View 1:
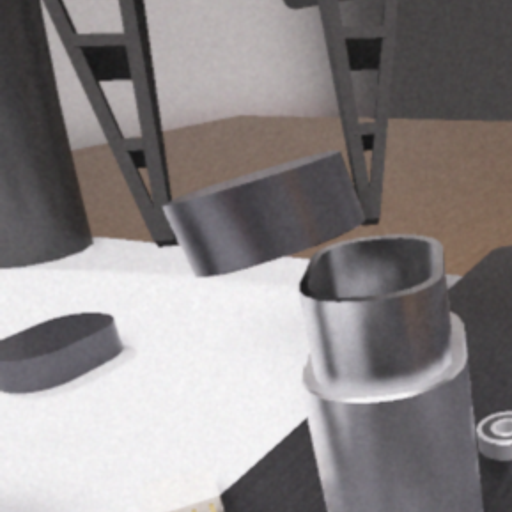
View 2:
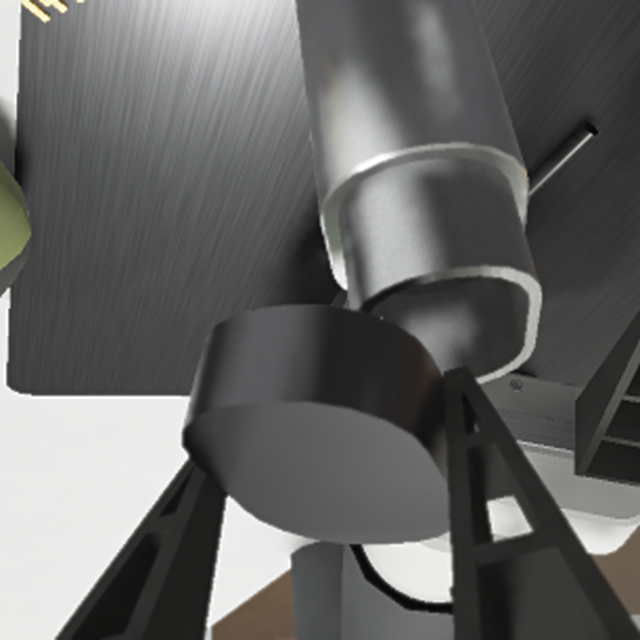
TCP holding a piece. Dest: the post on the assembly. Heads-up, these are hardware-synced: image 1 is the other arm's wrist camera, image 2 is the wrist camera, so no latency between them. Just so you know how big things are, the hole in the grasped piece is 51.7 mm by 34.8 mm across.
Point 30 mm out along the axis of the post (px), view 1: (355, 139)
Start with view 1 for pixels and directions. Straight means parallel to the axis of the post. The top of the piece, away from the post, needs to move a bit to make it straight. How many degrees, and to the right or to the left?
11° to the right
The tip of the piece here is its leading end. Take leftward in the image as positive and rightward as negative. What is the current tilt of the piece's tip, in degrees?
-11°
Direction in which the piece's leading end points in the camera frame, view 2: [0.09, -0.72, 0.68]
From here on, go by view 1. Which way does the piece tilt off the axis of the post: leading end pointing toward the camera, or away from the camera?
Toward
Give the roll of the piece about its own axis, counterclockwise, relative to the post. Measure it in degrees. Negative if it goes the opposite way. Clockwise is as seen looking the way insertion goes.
13
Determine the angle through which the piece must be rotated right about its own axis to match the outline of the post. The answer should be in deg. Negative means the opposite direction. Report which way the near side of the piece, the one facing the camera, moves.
-13
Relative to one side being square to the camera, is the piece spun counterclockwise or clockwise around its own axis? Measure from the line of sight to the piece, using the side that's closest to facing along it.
Clockwise
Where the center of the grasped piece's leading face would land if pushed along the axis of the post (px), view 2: (334, 353)
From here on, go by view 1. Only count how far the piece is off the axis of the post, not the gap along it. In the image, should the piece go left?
No
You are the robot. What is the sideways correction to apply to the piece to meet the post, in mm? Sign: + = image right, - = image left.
+20.2 mm
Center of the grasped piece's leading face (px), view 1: (282, 241)
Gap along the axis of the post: 7.3 mm
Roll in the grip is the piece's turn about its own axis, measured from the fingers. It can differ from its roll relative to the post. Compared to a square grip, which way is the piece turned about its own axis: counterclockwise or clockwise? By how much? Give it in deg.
Clockwise, 1°
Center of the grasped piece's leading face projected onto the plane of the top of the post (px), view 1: (288, 270)
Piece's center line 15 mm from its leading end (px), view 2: (328, 476)
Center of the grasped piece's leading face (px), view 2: (339, 391)
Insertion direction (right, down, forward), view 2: [-0.13, -0.78, 0.62]
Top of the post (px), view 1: (374, 264)
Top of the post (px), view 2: (448, 337)
